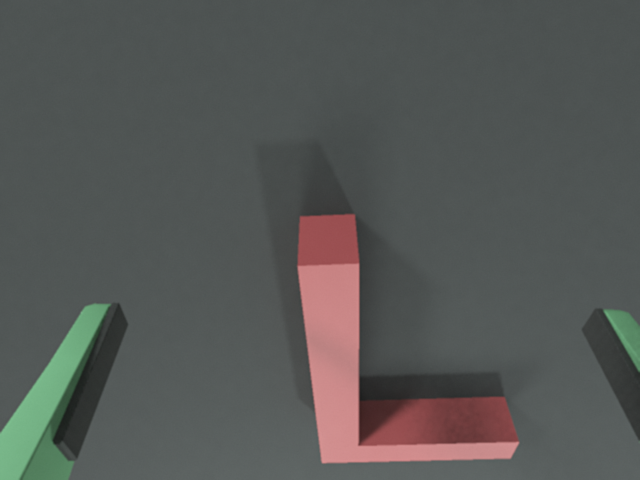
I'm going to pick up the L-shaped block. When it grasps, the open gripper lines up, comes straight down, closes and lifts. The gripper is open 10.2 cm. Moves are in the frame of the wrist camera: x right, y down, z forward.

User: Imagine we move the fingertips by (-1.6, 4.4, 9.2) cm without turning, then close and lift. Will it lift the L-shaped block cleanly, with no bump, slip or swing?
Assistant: Yes.
